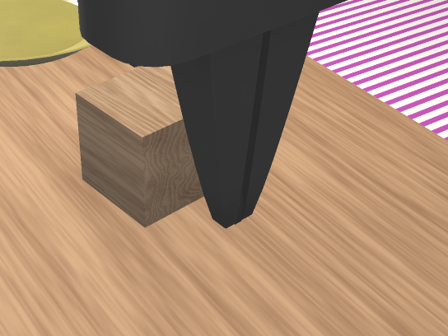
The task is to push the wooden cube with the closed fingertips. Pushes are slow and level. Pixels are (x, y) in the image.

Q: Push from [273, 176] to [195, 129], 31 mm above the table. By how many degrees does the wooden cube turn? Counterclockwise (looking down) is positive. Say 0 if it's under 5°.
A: 12
